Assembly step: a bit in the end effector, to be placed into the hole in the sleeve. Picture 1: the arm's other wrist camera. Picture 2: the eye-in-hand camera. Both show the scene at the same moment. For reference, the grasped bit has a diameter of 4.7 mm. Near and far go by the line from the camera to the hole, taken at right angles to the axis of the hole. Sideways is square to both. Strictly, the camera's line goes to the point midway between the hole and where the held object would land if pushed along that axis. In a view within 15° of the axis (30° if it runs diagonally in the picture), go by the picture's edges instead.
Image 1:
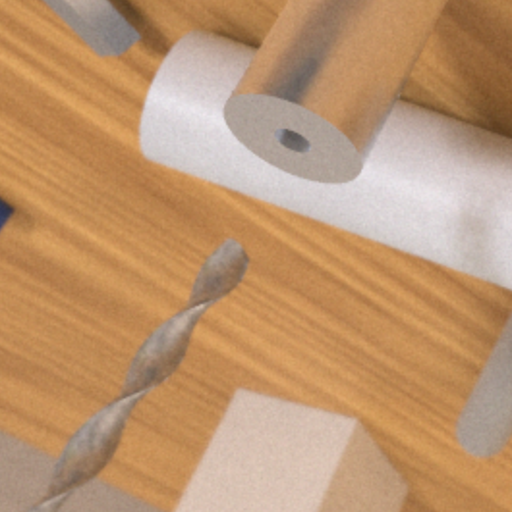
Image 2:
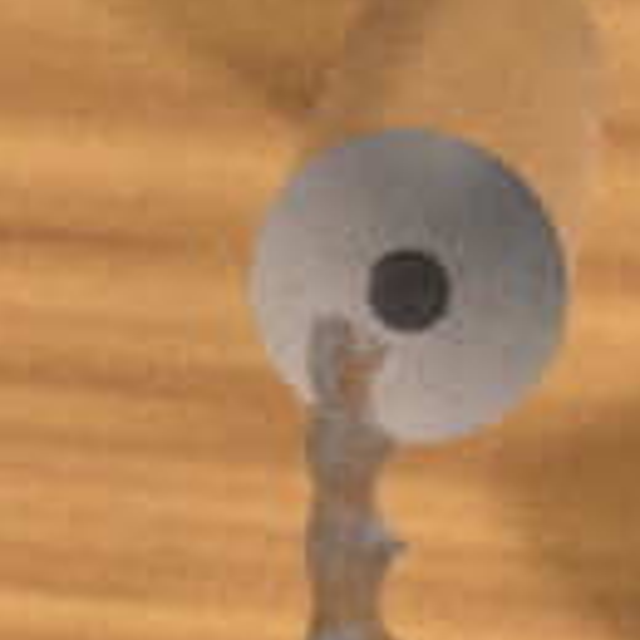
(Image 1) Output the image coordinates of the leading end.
x=238, y=250

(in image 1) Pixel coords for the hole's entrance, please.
x=292, y=140

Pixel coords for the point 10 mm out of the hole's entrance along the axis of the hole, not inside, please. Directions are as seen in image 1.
x=255, y=207

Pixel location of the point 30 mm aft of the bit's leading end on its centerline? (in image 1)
x=70, y=476

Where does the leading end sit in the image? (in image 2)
x=351, y=343

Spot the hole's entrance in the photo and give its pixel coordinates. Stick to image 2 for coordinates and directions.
x=408, y=291

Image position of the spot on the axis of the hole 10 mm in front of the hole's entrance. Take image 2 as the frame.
x=389, y=353

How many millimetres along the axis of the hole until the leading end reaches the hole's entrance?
15 mm

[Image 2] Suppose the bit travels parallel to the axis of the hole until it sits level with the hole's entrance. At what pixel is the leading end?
x=383, y=251

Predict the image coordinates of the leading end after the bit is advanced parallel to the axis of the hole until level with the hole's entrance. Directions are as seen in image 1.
x=293, y=151

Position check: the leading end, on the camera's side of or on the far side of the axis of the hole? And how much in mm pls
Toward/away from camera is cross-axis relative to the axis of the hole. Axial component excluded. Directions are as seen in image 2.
Camera's side, 2 mm

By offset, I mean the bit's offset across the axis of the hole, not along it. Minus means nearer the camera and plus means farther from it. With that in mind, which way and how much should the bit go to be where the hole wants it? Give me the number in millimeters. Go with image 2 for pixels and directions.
+2 mm

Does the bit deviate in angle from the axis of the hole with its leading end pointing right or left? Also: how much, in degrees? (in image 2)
Left, 7 degrees

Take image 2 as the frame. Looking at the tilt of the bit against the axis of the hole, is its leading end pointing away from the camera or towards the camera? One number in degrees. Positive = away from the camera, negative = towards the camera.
+2

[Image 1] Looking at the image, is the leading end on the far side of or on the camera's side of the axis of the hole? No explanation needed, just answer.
Far side

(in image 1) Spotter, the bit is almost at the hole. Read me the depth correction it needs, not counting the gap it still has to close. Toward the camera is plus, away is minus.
+3 mm

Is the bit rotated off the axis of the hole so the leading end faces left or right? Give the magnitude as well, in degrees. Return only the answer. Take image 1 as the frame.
Right, 7 degrees

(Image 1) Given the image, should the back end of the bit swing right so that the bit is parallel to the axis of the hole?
Yes
